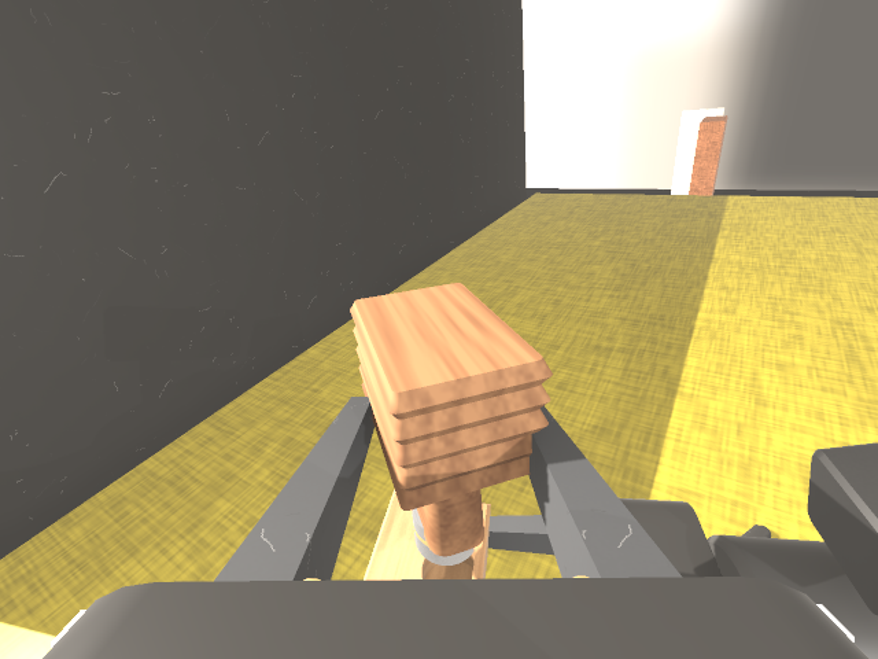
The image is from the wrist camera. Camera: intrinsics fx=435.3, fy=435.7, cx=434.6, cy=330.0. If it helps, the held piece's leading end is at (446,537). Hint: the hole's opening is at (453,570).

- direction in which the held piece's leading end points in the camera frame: [0.05, 0.89, 0.46]
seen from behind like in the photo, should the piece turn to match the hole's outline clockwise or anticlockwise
clockwise
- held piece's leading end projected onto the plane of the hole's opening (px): (447,558)
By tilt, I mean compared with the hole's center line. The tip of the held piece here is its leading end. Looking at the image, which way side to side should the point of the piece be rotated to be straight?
Left
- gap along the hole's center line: 1.28 cm
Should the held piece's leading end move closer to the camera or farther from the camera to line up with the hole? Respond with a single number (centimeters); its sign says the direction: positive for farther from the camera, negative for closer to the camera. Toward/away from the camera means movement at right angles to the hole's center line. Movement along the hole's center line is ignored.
-0.46
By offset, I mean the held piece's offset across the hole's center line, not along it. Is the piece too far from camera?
Yes
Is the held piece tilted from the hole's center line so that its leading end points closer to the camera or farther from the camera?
closer
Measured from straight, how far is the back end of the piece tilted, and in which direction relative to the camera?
4°, away from the camera
